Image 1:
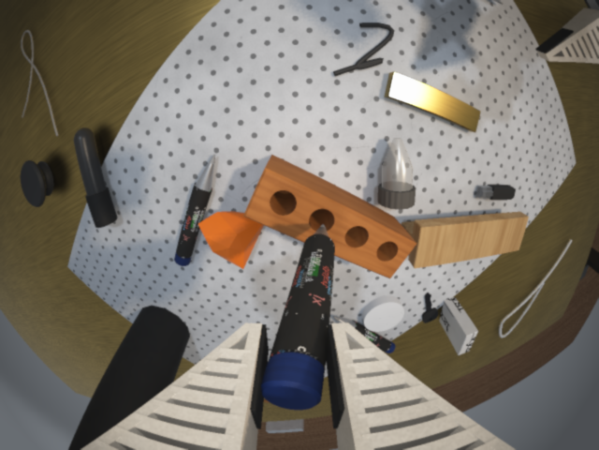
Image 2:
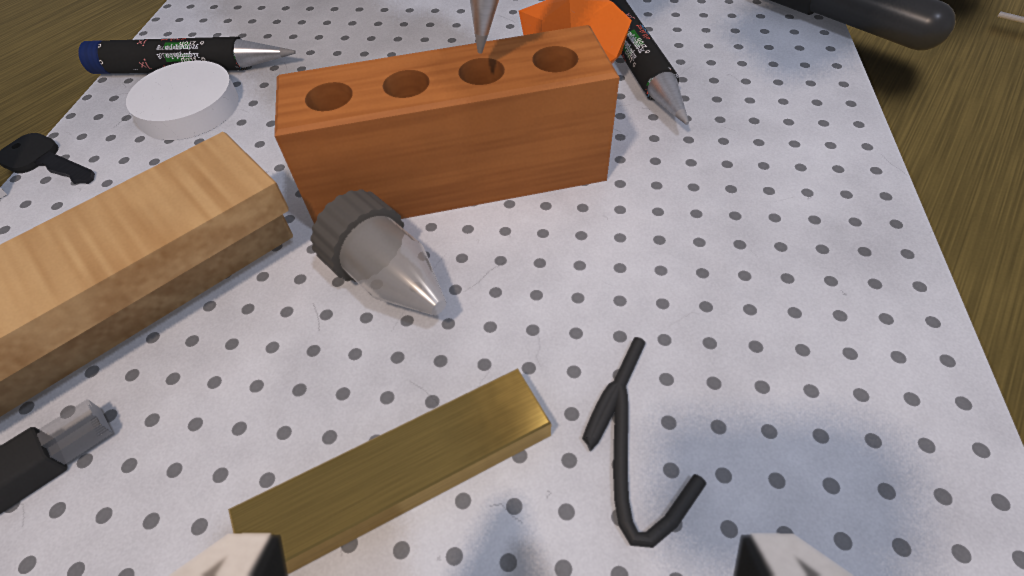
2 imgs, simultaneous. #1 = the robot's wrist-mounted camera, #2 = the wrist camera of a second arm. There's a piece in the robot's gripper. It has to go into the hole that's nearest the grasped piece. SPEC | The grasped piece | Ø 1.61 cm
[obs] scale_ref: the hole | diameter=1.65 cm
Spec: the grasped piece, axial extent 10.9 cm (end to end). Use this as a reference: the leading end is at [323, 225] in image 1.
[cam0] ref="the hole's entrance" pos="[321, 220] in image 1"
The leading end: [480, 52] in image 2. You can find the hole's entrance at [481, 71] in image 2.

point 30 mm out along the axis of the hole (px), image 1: [327, 244]
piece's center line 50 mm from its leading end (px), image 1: [314, 272]
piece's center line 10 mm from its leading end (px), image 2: [482, 23]
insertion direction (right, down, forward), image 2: [0.05, 0.60, 0.80]
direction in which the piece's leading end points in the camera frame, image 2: [-0.11, 0.67, 0.74]
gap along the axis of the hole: 7 mm
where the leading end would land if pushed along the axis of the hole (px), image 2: [481, 71]
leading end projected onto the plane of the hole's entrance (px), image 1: [321, 220]
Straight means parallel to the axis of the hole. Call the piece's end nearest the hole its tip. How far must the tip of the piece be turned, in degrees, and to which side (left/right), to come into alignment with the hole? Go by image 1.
9.2 degrees, left
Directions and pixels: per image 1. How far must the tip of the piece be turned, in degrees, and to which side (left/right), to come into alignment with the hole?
9.2 degrees, left
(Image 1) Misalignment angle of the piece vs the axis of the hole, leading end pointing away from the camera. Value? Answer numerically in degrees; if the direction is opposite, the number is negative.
4.0
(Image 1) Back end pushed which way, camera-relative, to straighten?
Away from the camera.
